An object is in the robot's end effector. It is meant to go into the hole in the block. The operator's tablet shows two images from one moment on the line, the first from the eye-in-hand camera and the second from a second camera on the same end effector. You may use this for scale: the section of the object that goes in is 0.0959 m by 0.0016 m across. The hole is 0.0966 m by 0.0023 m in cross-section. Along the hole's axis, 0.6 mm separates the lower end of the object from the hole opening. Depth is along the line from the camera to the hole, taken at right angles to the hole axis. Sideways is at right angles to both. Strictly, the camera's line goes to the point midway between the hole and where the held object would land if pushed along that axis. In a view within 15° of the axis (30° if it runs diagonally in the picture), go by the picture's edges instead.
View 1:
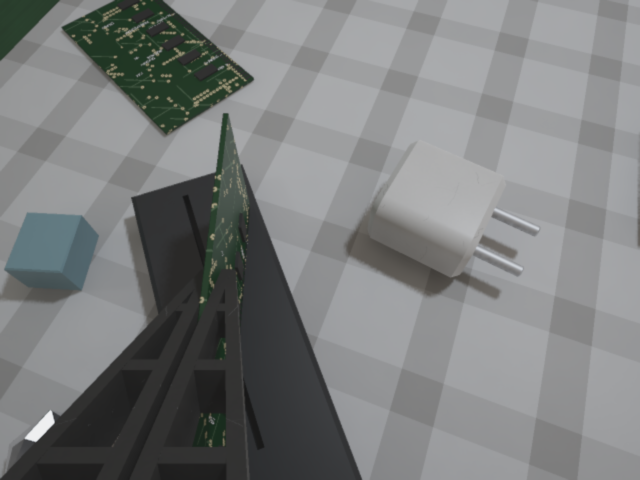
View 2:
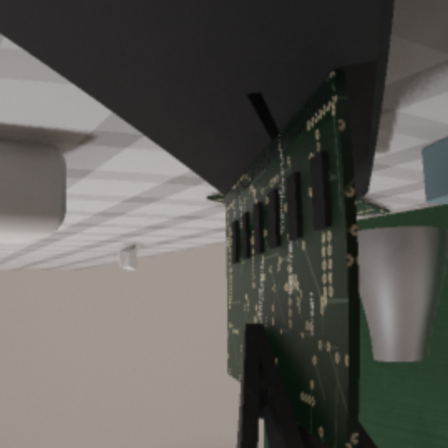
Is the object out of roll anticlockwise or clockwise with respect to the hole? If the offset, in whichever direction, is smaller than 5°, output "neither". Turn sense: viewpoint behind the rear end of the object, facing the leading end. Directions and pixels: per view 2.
Clockwise

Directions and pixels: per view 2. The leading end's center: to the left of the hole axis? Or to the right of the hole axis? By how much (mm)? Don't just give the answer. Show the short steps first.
Leading end at (263, 155), hole at (288, 162)
Gap along the axis ≈ 0.6 mm
Pushed straight in, it lands at (263, 152)
Its miss has a component of 24.0 px to the left
Scale that way ≈ 4.54 px/mm
Offset = 24.0 / 4.54 = 5.3 mm
Answer: Left, 5.3 mm

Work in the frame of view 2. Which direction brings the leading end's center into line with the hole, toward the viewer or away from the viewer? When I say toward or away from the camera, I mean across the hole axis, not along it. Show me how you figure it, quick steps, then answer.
View 2: leading end at (263, 155), hole at (288, 162)
View 1: leading end at (238, 329), hole at (218, 305)
Let g be the gap along the axis, d the offset away from view 2's camera, and s the offset to the right in view 2
s ≈ -5.3 mm
In view 2 it looks -1.7 mm out along the axis: 0.98 g + 0.22 d = -1.7
In view 1 it looks -10.1 mm out along the axis: 0.39 g + 0.88 d + 0.26 s = -10.1
Solving: g = 0.5 mm, d = -10.2 mm
Answer: Away
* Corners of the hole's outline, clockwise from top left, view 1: (183, 199), (189, 198), (262, 441), (255, 444)
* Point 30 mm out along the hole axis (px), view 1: (199, 269)
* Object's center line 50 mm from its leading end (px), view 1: (208, 267)
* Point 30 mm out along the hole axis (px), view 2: (293, 295)
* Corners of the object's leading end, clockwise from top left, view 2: (327, 75), (338, 76), (231, 194), (226, 194)
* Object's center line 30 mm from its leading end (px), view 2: (268, 298)
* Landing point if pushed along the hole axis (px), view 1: (238, 329)

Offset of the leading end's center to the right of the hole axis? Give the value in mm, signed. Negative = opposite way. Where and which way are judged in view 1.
2.4

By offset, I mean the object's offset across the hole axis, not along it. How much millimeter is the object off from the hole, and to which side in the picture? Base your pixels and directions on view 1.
2.4 mm to the right
